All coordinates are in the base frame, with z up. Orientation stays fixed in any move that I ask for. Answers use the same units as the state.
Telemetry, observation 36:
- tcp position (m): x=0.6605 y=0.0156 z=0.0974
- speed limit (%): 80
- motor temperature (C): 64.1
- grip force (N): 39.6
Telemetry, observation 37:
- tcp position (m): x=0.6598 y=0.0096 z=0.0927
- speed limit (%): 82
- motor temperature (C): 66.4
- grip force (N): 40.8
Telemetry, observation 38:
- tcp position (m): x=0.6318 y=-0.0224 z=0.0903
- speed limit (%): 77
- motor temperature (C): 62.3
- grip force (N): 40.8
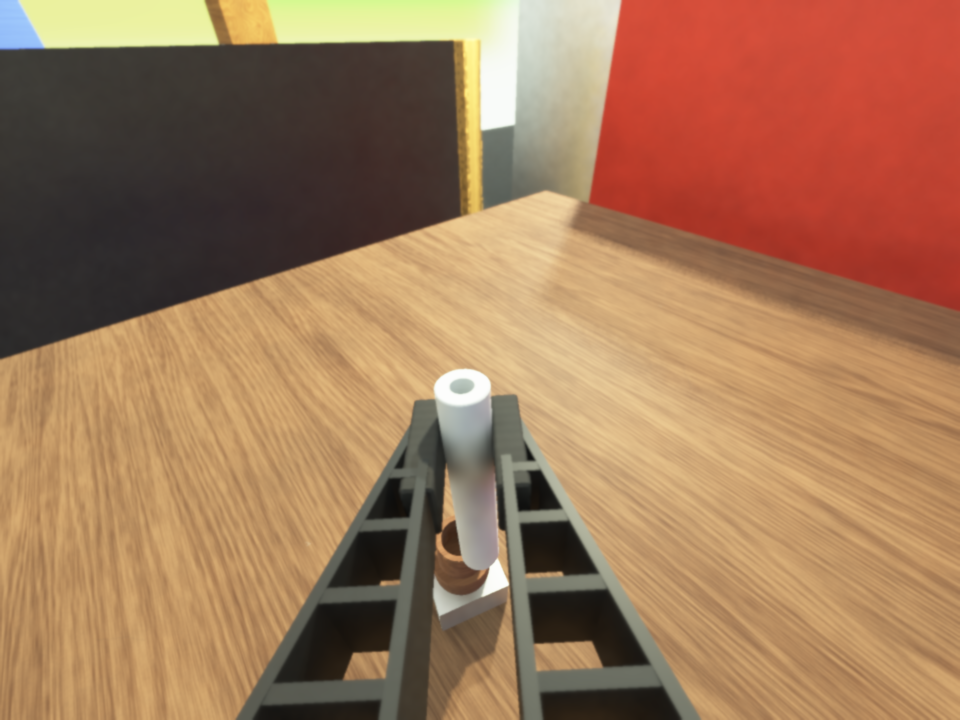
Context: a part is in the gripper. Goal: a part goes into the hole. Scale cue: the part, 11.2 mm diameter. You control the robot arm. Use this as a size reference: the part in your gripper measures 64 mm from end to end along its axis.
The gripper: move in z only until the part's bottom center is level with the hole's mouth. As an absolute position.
x=0.6318 y=-0.0224 z=0.0830
